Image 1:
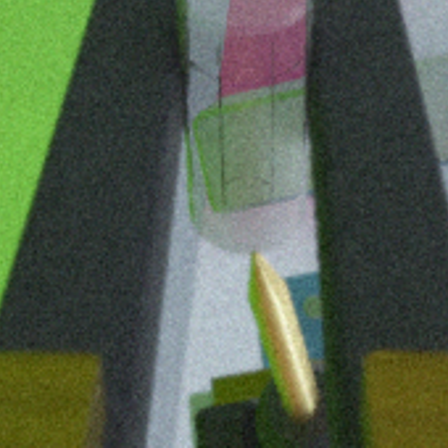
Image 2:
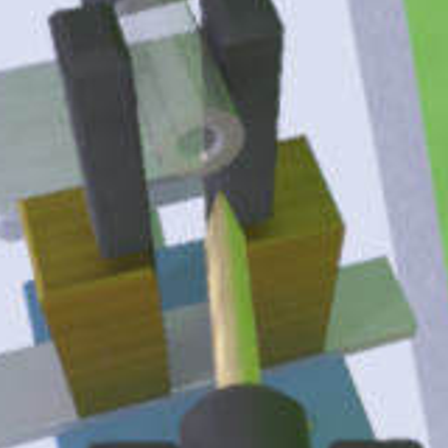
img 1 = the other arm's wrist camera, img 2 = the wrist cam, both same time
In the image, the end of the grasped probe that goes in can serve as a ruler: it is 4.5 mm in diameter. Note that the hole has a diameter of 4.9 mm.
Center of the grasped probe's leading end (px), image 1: (254, 252)
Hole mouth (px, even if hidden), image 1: (247, 201)
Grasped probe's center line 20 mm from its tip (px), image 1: (289, 364)
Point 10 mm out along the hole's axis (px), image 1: (248, 268)
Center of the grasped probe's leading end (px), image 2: (219, 194)
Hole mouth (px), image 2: (200, 144)
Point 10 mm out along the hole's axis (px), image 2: (222, 201)
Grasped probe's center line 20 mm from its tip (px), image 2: (234, 337)
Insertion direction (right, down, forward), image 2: [-0.30, -0.76, 0.57]
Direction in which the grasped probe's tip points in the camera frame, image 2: [-0.10, -0.80, 0.59]
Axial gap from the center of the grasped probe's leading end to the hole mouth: 0.0113 m
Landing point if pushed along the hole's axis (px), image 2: (194, 128)
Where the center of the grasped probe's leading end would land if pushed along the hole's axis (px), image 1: (253, 178)
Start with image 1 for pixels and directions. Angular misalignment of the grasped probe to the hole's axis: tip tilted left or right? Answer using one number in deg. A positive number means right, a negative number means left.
-12
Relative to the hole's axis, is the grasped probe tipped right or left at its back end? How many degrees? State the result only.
12° right
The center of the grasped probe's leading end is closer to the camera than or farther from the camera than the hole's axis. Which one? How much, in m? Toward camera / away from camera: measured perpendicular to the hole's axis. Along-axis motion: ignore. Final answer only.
0.0028 m farther
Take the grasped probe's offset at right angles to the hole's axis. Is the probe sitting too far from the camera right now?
Yes
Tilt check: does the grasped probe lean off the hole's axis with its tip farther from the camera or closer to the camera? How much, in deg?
1° farther
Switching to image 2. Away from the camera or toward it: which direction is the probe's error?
Toward the camera.
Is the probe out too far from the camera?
No
